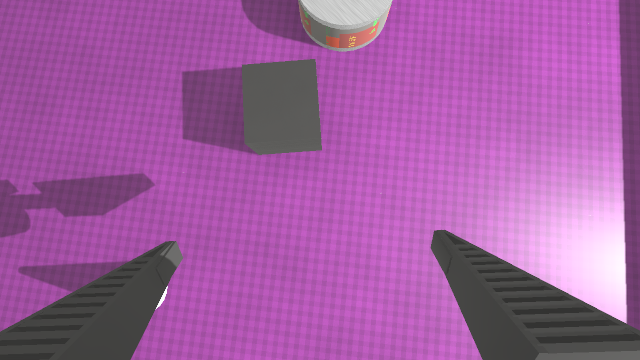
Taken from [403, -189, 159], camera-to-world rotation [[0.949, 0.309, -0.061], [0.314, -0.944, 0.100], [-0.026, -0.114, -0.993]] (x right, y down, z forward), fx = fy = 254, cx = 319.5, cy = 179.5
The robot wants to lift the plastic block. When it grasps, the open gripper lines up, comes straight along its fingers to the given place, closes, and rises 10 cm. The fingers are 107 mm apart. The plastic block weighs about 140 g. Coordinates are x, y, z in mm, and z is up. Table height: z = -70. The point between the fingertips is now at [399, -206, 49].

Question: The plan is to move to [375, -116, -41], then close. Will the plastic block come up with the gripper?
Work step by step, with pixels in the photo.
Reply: Open fingertips: [256, 116] and [387, 109]
Their height above the table: 29 mm
Way in: a finger hits the plastic block at [248, 128].
Answer: No

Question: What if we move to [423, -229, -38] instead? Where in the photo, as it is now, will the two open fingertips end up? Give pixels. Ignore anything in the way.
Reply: [264, 270] and [407, 265]

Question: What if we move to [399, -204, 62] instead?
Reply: [161, 250] and [448, 238]

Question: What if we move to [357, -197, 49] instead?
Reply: [100, 197] and [342, 186]

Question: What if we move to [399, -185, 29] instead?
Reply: [217, 202] and [427, 192]
